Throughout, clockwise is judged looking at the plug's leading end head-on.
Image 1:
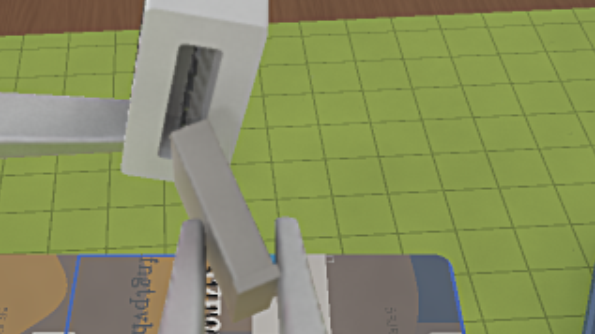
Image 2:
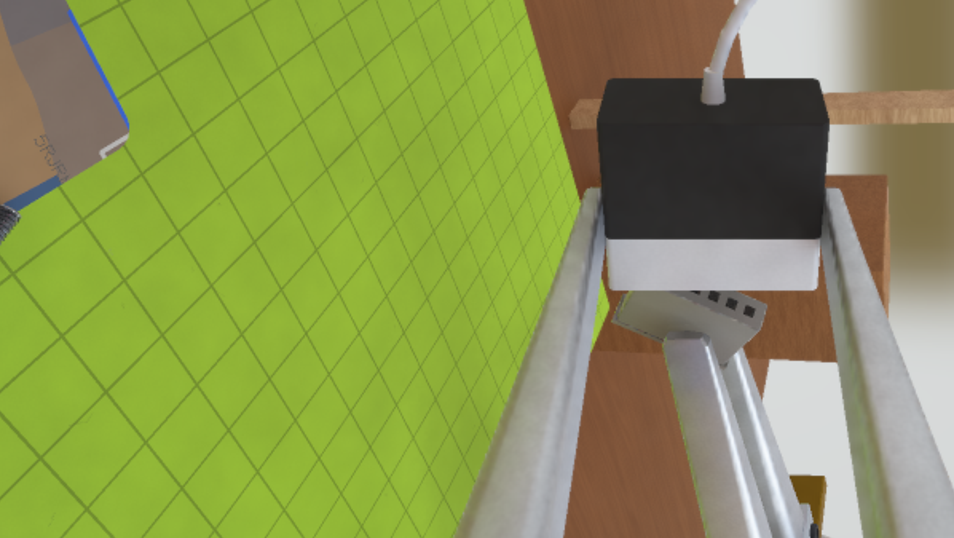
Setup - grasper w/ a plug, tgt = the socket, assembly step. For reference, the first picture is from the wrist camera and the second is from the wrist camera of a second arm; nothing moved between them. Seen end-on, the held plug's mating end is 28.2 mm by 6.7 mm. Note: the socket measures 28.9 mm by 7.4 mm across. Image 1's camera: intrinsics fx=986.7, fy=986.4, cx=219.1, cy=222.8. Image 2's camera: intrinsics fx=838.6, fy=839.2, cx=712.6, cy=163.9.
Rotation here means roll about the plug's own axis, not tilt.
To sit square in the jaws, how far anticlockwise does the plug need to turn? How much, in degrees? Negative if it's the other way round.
-3

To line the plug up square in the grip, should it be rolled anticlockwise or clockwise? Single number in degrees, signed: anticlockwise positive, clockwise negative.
-3
